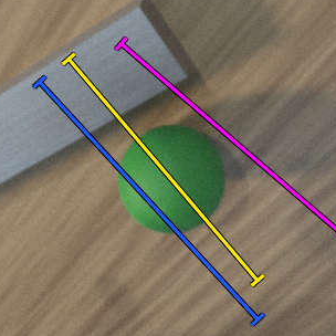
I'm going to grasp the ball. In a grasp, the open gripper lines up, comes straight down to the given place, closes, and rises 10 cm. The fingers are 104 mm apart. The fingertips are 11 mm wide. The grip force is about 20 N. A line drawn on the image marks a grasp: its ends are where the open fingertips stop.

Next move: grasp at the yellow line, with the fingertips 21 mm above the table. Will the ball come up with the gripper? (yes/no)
yes
